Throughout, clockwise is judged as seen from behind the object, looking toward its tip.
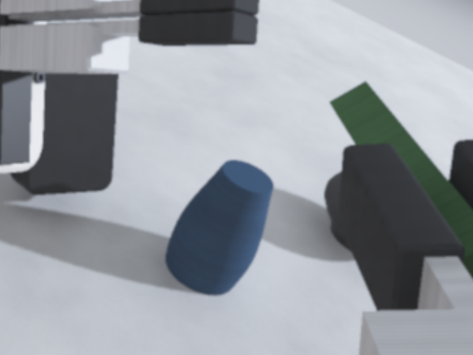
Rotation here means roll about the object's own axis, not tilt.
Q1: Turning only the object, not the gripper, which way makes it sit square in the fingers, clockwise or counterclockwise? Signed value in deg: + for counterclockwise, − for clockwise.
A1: -30
